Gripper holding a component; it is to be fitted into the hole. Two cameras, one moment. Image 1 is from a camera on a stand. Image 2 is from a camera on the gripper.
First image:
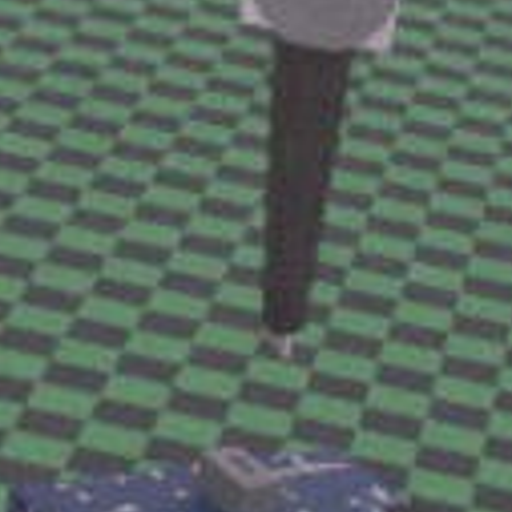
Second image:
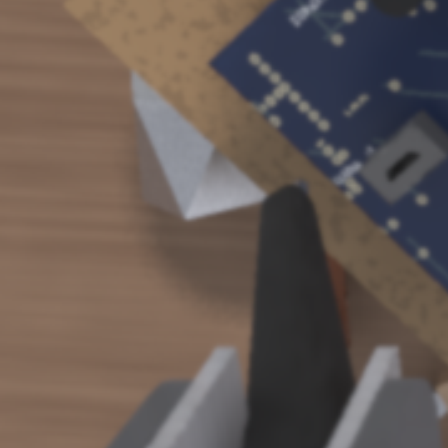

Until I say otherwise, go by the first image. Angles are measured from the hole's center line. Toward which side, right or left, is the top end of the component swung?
left
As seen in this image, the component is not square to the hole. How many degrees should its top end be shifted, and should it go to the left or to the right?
4.0 degrees, to the right
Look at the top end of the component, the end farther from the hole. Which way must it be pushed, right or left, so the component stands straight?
Right
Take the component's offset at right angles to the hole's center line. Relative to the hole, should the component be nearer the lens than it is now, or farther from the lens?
Nearer
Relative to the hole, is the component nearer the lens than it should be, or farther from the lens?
Farther
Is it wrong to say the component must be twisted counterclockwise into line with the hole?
No
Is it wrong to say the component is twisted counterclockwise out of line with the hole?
Yes
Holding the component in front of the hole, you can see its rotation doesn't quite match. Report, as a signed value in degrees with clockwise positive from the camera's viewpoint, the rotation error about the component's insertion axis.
+12.6 degrees
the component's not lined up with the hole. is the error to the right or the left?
to the right
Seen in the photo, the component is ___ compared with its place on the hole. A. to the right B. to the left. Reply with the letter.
A
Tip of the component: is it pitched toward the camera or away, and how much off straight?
Away, 18.1°
